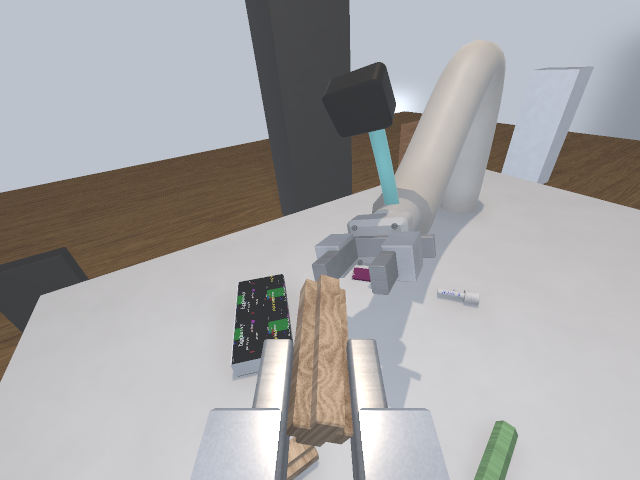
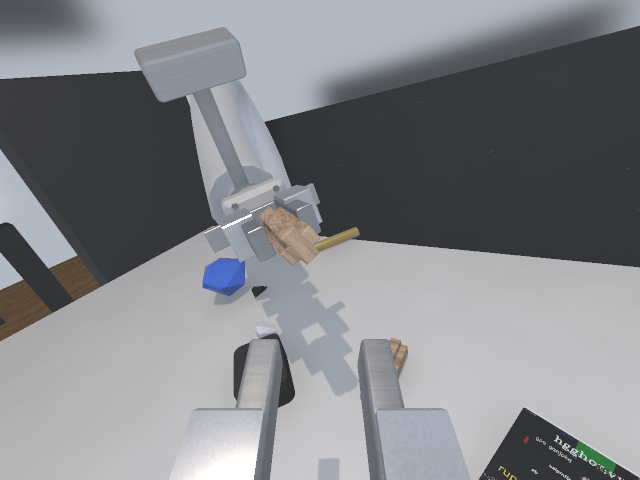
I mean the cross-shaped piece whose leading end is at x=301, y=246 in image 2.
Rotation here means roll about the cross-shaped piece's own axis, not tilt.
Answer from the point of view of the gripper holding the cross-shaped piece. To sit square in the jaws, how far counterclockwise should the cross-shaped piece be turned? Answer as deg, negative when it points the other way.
21
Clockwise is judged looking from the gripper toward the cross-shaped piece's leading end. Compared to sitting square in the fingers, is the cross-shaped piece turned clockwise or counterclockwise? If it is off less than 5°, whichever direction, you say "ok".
Clockwise
